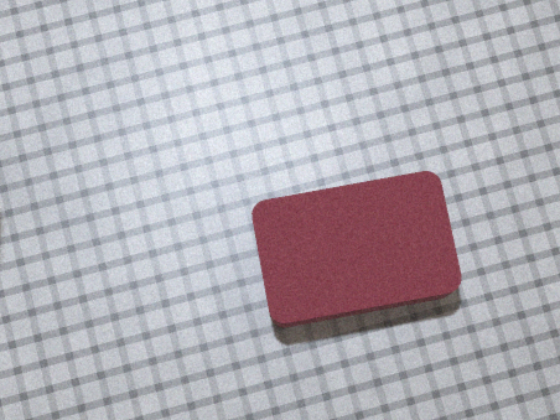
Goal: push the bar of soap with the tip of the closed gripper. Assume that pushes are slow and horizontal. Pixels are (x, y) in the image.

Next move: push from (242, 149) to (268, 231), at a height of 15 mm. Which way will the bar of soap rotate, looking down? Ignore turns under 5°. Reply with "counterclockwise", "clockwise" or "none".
counterclockwise
